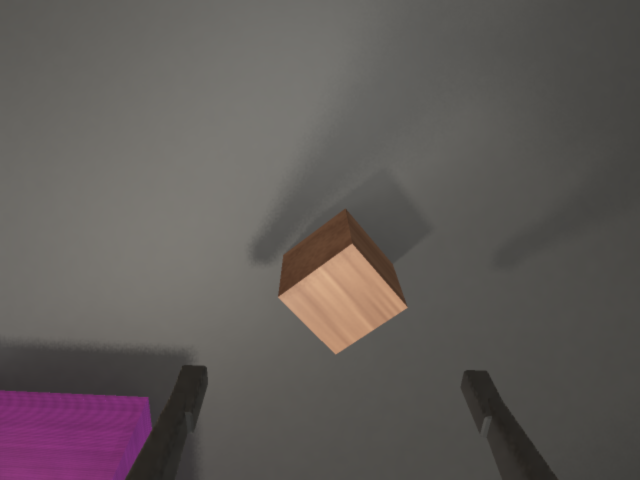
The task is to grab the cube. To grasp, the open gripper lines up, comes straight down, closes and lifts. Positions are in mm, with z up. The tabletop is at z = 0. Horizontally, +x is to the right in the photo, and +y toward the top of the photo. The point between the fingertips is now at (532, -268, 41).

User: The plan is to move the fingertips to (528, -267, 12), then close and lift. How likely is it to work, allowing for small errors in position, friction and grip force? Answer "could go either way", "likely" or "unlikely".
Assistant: unlikely

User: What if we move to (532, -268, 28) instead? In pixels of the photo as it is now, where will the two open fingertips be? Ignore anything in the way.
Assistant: (216, 347) and (449, 351)

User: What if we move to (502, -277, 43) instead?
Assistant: (109, 405) and (361, 409)

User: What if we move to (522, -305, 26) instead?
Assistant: (200, 426) and (409, 429)

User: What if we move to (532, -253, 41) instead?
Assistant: (202, 333) and (468, 338)

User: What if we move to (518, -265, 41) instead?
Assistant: (158, 367) and (415, 371)
